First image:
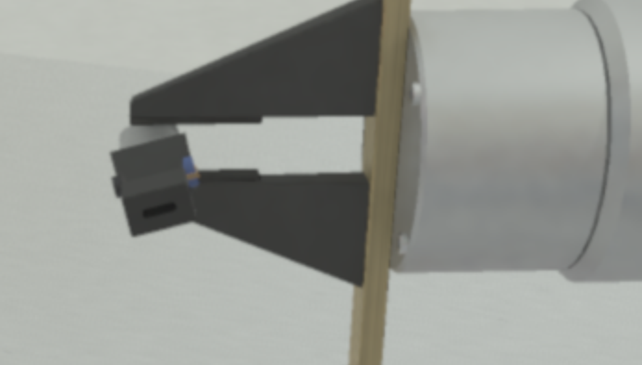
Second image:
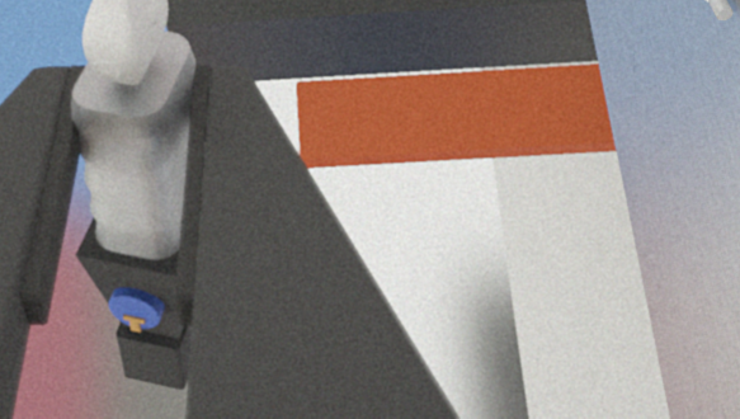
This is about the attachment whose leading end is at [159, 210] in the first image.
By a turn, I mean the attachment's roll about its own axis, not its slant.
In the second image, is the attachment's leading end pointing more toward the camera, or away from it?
away

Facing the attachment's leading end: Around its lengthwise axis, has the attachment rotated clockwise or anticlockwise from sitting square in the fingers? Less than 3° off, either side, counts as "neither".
anticlockwise

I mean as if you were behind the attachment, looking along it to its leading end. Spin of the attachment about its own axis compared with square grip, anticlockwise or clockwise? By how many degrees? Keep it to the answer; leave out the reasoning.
clockwise, 13.8°

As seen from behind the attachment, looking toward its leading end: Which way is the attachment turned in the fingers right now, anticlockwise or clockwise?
clockwise

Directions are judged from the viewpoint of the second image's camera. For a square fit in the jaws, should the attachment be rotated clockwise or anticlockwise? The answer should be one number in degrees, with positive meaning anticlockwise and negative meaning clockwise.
+13.8
